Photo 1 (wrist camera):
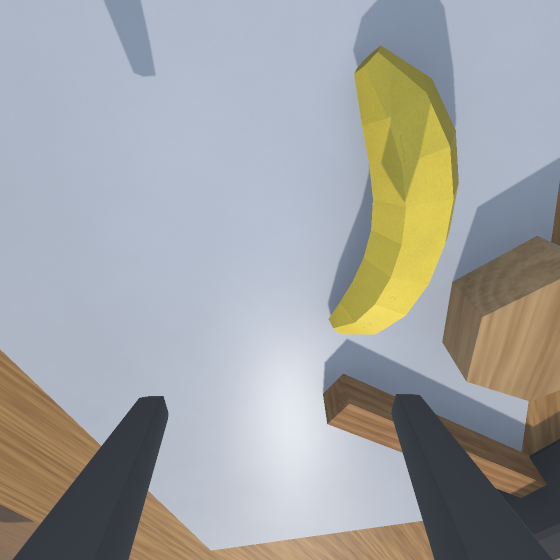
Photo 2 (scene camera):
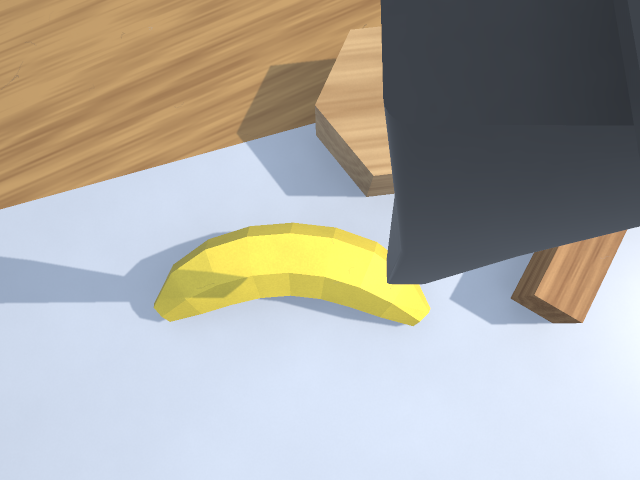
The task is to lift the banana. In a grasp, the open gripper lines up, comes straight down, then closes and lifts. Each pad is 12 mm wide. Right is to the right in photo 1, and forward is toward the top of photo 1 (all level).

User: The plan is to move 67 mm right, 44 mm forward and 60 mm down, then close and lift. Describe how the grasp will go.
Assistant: It's held firmly, and lifts cleanly.
